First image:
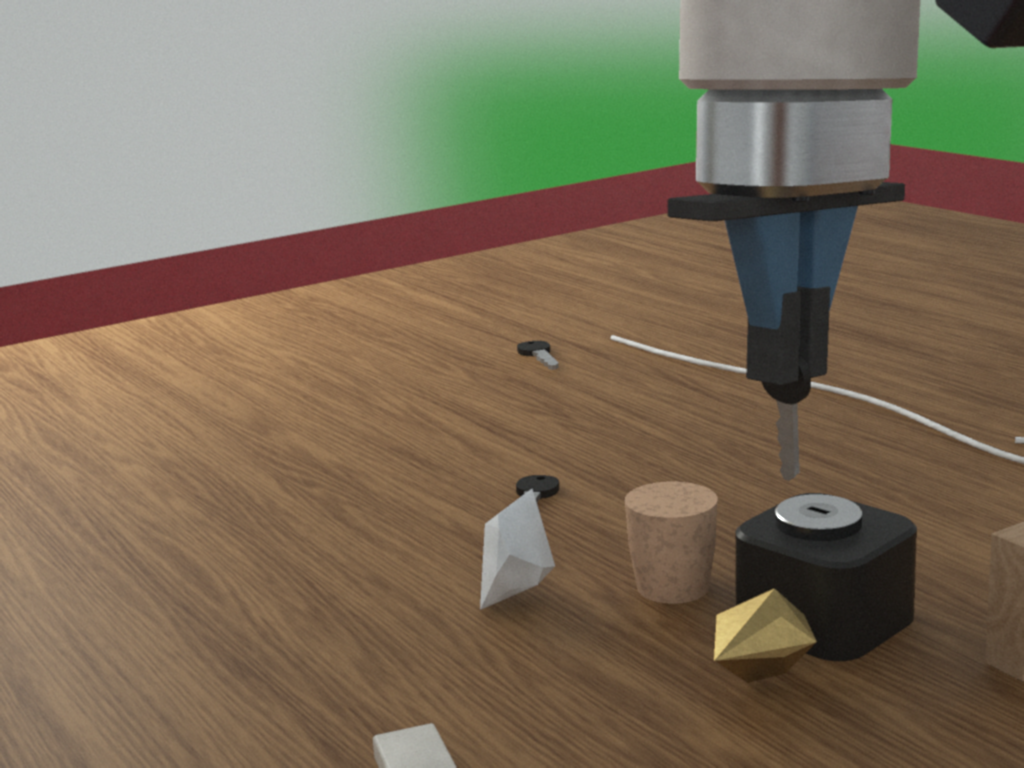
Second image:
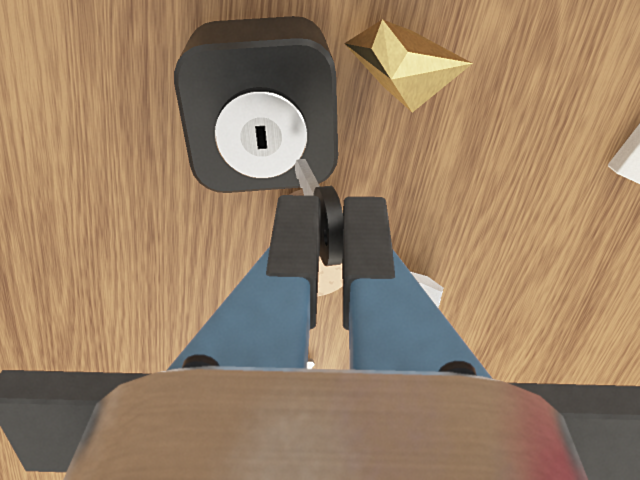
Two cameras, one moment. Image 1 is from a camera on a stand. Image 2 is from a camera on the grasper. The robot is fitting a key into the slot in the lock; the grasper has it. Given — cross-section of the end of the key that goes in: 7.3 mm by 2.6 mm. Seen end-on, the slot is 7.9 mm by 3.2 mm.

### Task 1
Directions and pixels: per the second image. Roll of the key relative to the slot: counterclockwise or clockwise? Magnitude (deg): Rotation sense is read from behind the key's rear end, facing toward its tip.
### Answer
Clockwise, 3°

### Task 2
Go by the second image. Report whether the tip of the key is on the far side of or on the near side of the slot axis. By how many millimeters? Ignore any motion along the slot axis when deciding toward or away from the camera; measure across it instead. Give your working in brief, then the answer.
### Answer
The second image: tip at (299, 167), slot at (261, 137)
The first image: tip at (788, 478), slot at (818, 510)
Let g be the gap along the axis, d the offset away from the second image's camera, and s the offset to the right in the second image
s ≈ 11.3 mm
In the second image it looks 8.3 mm out along the axis: 0.38 g + 0.92 d - 0.08 s = 8.3
In the first image it looks 10.5 mm out along the axis: 0.92 g + 0.24 d - 0.32 s = 10.5
Solving: g = 14.3 mm, d = 4.1 mm
Answer: Far side, 4.1 mm

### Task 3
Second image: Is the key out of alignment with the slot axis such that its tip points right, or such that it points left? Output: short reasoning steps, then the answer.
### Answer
Tip at (299, 167)
30 mm back along its center line: (320, 209)
If it were straight, that would be at (305, 217)
The difference has a component of 15.4 px right
At about 3.9 px/mm, that's 15.4 / 3.9 = 3.9 mm
Its rear end leans asin(3.9 / 30) = 7° that way, so its tip points left
Answer: Left

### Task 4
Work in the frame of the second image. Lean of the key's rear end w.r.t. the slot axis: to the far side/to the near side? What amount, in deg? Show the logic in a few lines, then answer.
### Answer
Tip at (299, 167)
30 mm back along its center line: (320, 209)
If it were straight, that would be at (305, 217)
The difference has a component of 6.1 px to the near side
At about 3.38 px/mm, that's 6.1 / 3.38 = 1.8 mm
Its rear end leans asin(1.8 / 30) = 3° that way, so its tip points to the far side
Answer: Near side, 3°

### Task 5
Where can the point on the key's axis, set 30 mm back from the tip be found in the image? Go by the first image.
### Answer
(785, 399)

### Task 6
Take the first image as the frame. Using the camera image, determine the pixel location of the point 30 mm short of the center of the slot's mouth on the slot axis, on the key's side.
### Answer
(819, 428)

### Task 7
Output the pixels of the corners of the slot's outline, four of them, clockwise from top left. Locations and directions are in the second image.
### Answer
(254, 126), (265, 125), (267, 148), (257, 149)

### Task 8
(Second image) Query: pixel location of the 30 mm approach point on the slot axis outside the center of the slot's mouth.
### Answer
(260, 179)

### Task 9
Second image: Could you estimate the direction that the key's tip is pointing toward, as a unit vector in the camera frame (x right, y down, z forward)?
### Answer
[-0.21, -0.48, 0.85]

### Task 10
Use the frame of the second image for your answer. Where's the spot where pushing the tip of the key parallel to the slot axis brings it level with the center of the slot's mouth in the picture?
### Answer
(297, 148)

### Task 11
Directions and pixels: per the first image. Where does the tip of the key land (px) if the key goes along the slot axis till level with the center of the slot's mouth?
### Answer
(788, 517)

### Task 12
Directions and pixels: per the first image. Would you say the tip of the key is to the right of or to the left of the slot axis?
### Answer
Left

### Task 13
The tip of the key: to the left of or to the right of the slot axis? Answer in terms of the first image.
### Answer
Left
